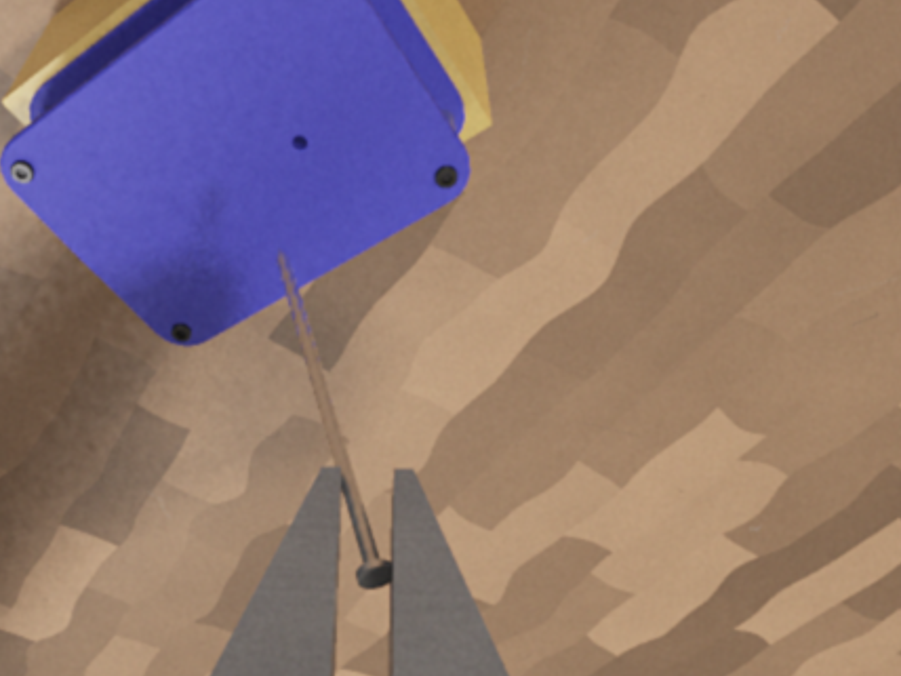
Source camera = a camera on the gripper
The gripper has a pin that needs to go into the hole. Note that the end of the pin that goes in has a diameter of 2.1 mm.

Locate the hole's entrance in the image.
(299, 143)
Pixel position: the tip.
(279, 248)
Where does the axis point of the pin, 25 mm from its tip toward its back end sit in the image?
(310, 352)
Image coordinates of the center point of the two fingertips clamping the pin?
(367, 482)
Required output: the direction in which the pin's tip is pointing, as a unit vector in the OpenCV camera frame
[-0.22, -0.73, 0.64]
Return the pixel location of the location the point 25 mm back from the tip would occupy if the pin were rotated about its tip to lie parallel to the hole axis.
(264, 347)
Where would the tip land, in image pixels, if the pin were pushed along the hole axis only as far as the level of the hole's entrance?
(297, 123)
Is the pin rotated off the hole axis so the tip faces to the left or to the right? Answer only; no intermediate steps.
left
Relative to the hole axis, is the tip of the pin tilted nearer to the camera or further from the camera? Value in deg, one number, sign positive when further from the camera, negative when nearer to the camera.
-1
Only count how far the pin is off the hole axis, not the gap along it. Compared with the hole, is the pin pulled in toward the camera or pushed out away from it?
Pulled in
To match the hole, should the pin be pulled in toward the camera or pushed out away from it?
Pushed out
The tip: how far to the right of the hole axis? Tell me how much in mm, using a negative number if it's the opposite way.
-1
